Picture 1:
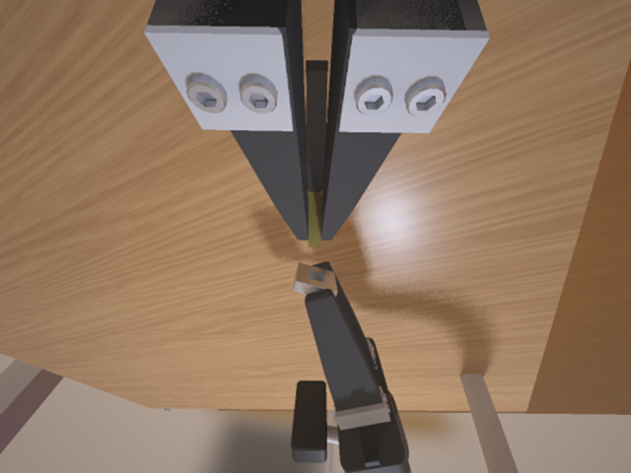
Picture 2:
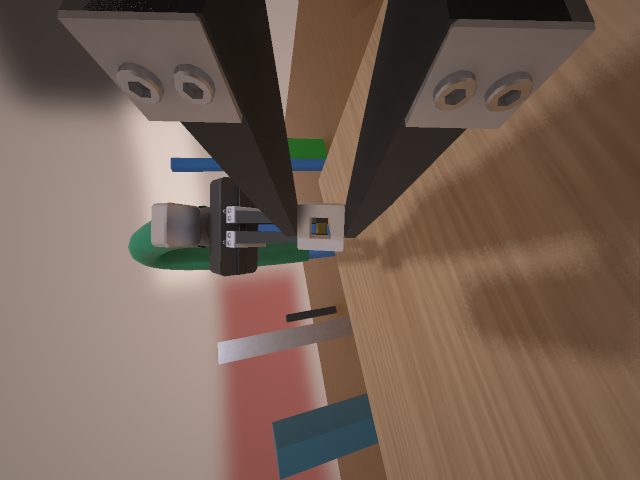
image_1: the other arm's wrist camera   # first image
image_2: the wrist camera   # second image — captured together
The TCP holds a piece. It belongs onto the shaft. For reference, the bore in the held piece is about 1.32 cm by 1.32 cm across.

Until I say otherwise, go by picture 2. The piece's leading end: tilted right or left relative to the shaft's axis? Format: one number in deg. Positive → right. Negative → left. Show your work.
Leading end at [321, 225]
10 mm back along its center line: [319, 229]
If it were straight, that would be at [321, 224]
The difference has a component of 1.8 px left
At about 1.68 px/mm, that's 1.8 / 1.68 = 1.1 mm
Its back end leans asin(1.1 / 10) = 6° that way, so its leading end points right
Final answer: 6
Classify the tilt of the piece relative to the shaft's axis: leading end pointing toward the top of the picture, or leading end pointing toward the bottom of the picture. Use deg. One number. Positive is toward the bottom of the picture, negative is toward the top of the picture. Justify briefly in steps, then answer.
Leading end at [321, 225]
10 mm back along its center line: [319, 229]
If it were straight, that would be at [321, 224]
The difference has a component of 4.8 px toward the bottom of the picture
At about 1.68 px/mm, that's 4.8 / 1.68 = 2.9 mm
Its back end leans asin(2.9 / 10) = 17° that way, so its leading end points toward the top of the picture
Final answer: -17
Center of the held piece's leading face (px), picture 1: [316, 275]
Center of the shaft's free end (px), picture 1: [314, 245]
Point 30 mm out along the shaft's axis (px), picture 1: [314, 283]
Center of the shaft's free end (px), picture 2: [321, 228]
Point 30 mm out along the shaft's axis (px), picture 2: [321, 227]
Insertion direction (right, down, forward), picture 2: [0.00, -0.04, 1.00]
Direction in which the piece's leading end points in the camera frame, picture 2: [0.11, -0.32, 0.94]
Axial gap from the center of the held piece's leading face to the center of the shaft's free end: 23.8 mm
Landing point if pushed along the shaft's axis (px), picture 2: [321, 225]
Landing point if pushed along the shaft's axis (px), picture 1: [317, 245]
